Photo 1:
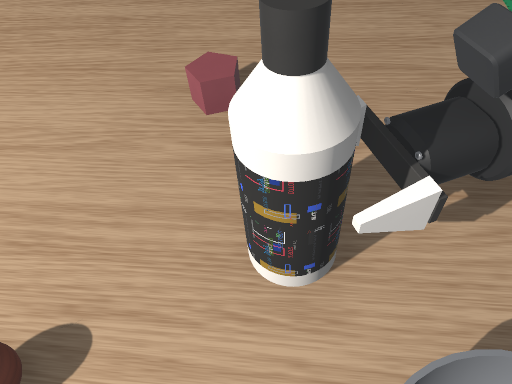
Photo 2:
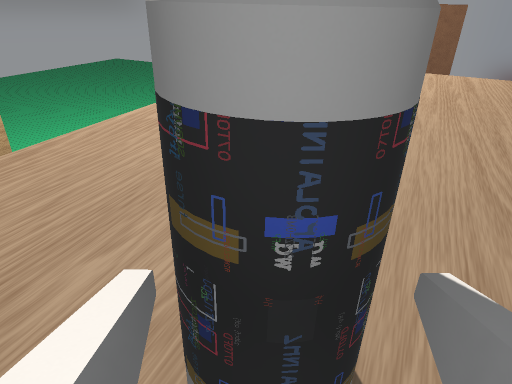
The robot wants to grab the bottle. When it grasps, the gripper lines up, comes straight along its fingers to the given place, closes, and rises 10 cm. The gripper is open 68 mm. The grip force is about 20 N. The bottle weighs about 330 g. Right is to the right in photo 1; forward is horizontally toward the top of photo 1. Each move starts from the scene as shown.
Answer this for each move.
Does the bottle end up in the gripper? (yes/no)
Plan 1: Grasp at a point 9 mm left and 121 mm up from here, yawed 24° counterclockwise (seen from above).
no
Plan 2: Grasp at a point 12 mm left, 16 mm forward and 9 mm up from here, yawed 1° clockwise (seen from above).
no
